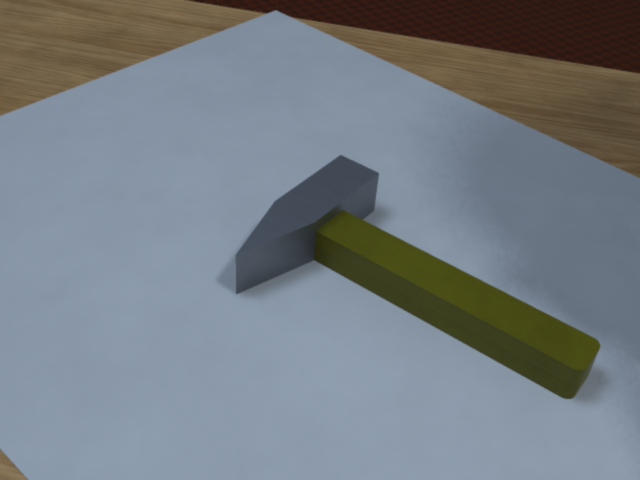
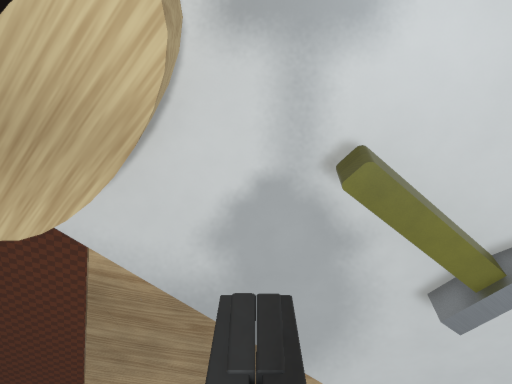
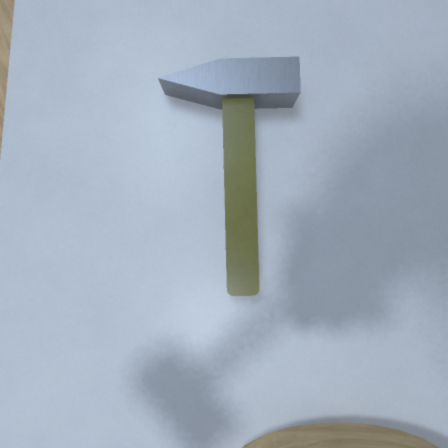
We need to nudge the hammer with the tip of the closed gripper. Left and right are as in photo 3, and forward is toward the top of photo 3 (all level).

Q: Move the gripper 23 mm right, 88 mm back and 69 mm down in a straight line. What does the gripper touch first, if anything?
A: Nothing
